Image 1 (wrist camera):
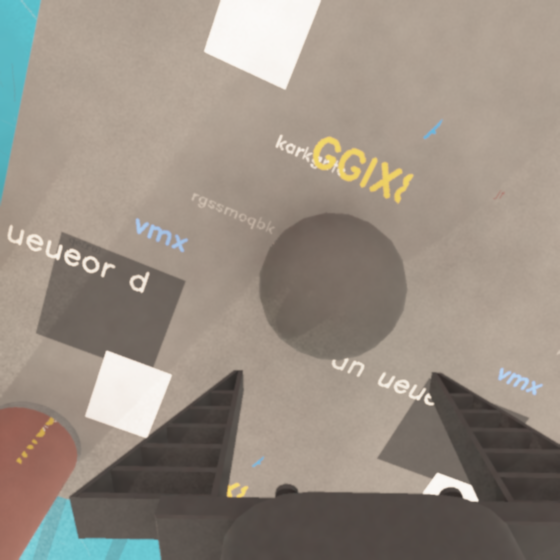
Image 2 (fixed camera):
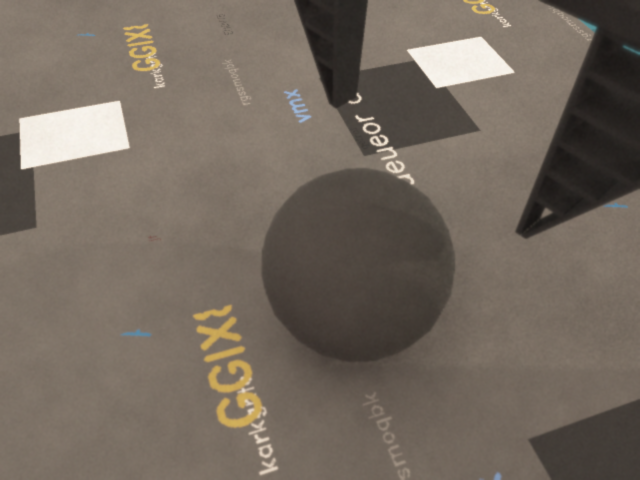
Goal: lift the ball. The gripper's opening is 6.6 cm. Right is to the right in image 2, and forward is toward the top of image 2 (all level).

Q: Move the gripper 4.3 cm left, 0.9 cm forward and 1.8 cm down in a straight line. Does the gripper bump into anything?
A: Yes.
